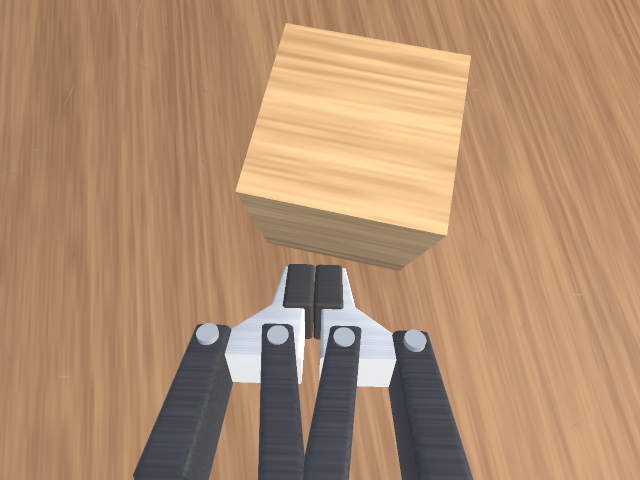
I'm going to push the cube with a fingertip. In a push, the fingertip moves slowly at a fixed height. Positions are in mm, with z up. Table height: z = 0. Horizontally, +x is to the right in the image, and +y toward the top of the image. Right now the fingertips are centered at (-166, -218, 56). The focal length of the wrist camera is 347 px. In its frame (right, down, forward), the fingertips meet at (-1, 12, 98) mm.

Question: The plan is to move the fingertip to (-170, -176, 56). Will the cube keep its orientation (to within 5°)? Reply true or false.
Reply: false

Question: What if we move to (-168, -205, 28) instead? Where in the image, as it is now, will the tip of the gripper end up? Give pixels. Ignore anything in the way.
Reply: (309, 257)

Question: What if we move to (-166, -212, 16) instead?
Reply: (316, 280)

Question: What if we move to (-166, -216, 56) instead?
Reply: (315, 273)

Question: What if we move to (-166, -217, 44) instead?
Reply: (315, 282)

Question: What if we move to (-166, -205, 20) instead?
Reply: (316, 259)
